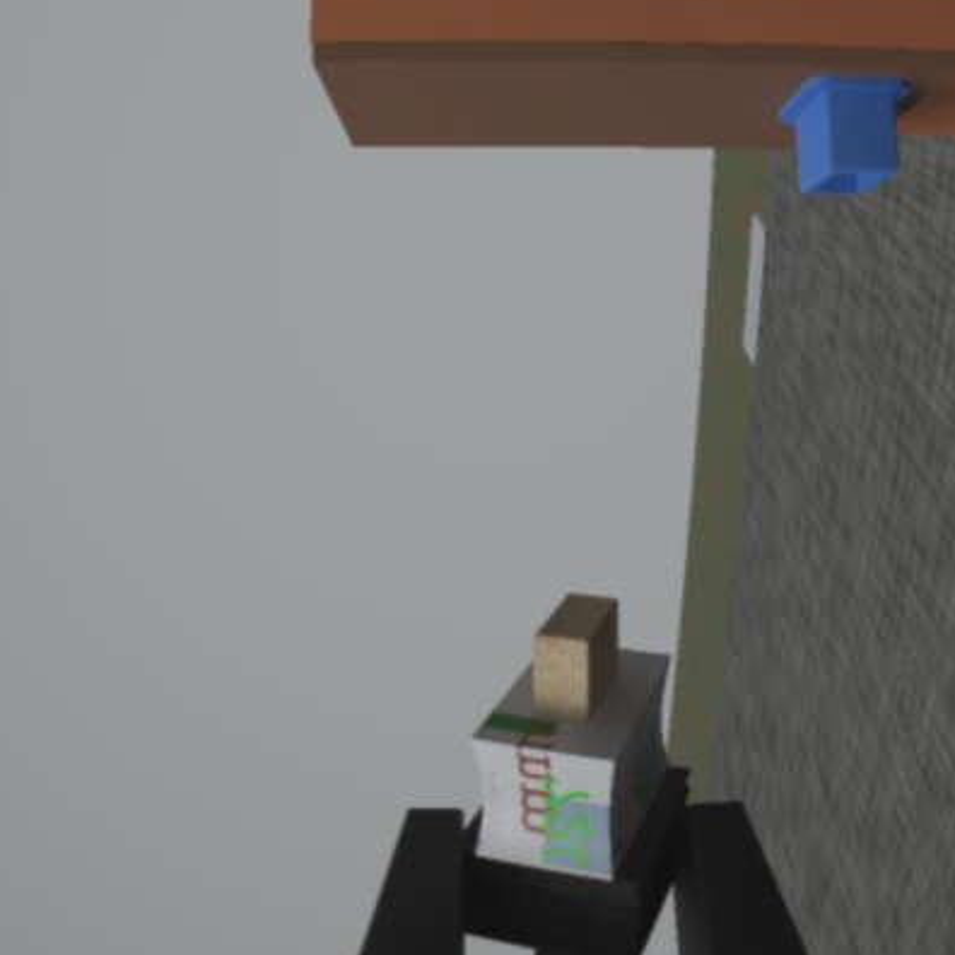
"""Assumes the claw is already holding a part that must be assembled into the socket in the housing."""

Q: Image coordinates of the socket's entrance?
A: (847, 183)
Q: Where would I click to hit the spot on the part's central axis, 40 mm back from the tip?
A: (577, 940)
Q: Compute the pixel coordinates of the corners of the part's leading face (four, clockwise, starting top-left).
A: (568, 592), (617, 598), (586, 641), (534, 634)
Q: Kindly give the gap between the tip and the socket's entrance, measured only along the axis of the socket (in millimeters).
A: 45.7 mm
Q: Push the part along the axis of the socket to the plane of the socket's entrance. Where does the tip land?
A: (574, 131)
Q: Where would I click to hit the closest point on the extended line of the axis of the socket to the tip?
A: (857, 572)
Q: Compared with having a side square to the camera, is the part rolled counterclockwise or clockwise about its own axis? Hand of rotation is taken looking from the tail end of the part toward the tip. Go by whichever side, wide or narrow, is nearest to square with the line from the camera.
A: Counterclockwise
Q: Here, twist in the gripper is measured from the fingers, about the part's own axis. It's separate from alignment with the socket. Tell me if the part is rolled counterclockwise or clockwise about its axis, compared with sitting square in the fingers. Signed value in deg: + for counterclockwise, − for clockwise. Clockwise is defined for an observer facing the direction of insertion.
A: 21
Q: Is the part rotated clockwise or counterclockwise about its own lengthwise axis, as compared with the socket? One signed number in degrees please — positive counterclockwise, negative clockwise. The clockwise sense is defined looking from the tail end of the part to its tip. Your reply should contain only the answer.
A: 22
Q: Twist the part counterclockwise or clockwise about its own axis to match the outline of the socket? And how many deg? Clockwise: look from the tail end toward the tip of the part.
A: Clockwise, 22°
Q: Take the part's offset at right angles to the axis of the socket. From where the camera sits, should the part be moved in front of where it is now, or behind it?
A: behind
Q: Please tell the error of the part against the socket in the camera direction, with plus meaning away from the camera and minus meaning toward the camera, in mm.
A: -29.8 mm
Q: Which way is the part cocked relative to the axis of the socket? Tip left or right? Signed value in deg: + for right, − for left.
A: 1
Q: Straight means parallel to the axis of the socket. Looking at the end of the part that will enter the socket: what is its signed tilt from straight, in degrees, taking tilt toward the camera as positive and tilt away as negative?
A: 16°
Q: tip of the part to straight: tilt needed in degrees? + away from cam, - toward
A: +16°
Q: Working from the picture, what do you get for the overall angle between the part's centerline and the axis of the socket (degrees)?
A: 16°
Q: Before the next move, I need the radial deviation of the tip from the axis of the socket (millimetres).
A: 41.5 mm
